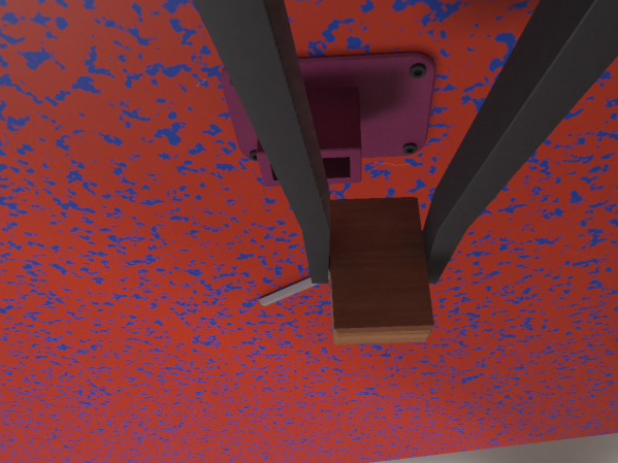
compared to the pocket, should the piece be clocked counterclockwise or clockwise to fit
counterclockwise
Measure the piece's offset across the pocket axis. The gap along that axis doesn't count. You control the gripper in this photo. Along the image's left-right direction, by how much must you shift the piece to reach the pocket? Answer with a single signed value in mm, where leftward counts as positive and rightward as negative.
+16 mm
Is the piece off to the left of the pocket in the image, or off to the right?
It's off to the right.
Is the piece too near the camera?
Yes
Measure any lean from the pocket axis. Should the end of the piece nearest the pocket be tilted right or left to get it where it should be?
right
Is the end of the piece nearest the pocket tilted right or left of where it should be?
left
